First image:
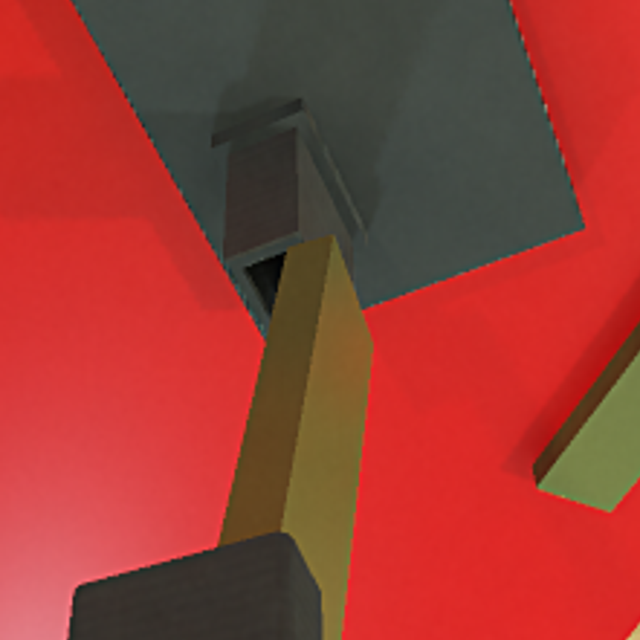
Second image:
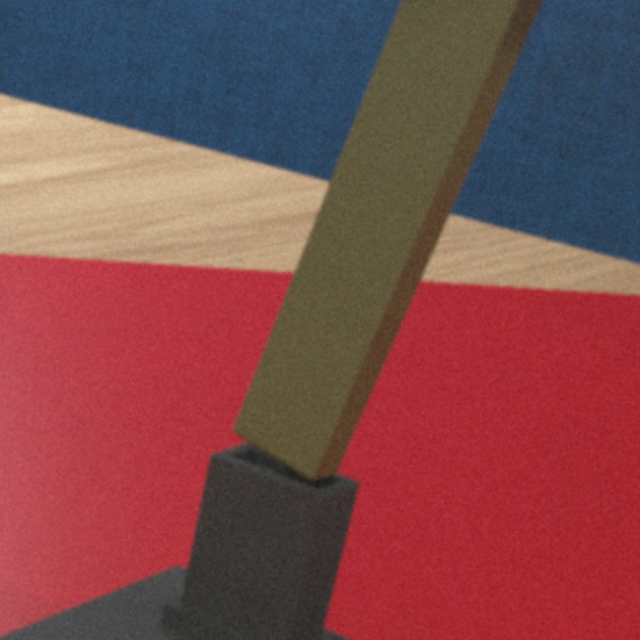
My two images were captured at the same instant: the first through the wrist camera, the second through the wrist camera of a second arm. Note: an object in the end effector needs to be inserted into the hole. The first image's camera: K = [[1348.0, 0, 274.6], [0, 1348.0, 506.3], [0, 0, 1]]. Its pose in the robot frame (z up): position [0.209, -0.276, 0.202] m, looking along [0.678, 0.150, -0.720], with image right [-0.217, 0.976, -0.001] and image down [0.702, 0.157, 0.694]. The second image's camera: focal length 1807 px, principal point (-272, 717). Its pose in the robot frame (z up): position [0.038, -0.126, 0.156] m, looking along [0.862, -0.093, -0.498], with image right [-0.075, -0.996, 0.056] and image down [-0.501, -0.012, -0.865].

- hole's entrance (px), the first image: (293, 308)
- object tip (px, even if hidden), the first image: (332, 293)
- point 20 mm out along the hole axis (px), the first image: (294, 398)
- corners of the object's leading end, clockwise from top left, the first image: (296, 247), (330, 238), (366, 337), (333, 345)
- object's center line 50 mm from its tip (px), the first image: (295, 514)
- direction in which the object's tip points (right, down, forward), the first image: [0.11, -0.60, 0.79]
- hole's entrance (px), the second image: (284, 466)
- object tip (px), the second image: (282, 455)
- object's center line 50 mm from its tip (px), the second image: (404, 161)
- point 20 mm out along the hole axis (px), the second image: (310, 353)
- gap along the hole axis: 4.6 mm
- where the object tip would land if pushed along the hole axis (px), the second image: (276, 481)
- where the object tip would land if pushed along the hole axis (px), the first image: (331, 274)

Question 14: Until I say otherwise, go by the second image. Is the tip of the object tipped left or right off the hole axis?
left

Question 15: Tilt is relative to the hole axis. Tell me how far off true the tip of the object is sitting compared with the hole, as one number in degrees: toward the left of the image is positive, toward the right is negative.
9°

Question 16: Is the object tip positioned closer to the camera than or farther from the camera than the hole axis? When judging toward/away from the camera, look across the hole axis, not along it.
closer

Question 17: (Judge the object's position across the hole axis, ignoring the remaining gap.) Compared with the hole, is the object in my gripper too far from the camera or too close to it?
It's too close to the camera.

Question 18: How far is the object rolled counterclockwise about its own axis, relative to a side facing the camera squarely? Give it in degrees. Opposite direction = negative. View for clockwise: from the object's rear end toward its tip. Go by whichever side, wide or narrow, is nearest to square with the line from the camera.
-30

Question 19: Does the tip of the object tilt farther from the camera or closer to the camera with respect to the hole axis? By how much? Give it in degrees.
farther, 2°

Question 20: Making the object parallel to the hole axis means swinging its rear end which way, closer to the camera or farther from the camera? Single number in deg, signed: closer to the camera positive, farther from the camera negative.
-2

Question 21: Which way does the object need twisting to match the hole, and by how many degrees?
Counterclockwise, 4°

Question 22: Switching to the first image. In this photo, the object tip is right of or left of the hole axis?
right

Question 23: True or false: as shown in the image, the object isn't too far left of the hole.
True
